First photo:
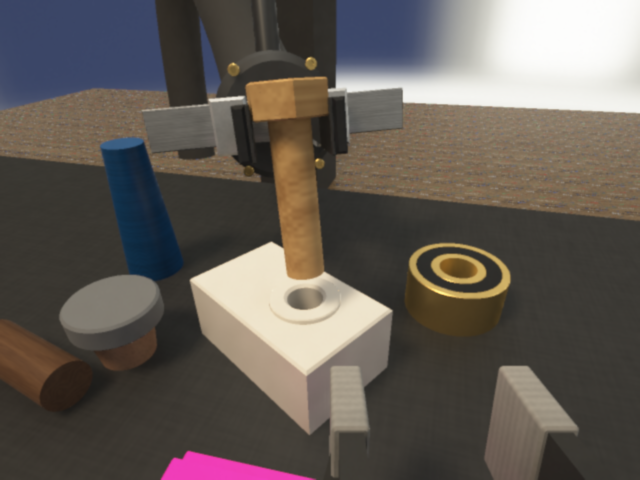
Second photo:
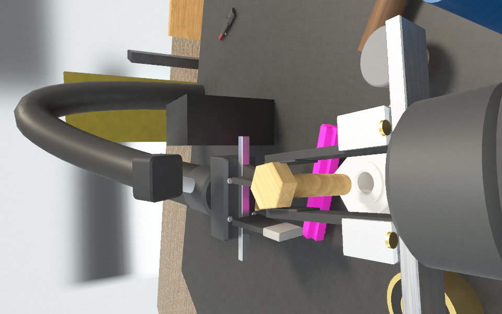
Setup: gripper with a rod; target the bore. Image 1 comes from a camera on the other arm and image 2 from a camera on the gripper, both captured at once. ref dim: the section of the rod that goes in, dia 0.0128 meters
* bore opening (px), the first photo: (304, 296)
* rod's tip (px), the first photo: (305, 271)
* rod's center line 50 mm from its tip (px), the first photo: (288, 117)
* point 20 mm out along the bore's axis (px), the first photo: (302, 249)
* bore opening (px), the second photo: (364, 182)
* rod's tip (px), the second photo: (342, 184)
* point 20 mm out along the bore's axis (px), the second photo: (338, 184)
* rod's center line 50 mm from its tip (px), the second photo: (280, 185)
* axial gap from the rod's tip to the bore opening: 13.4 mm
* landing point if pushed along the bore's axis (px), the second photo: (359, 183)
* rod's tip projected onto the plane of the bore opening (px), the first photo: (306, 302)

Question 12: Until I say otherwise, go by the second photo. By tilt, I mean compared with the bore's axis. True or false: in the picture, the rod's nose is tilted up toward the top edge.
False

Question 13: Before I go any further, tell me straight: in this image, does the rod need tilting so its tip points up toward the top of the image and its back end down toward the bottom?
Yes

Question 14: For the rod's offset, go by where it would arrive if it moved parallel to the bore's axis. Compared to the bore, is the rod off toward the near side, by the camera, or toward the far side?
Toward the far side, 3.9 mm.

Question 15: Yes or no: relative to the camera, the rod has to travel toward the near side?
Yes

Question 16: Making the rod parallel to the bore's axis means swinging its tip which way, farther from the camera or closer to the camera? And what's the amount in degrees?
closer, 11°

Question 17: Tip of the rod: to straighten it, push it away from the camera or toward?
Toward

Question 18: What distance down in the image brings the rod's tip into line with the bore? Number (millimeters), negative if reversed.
-0.1
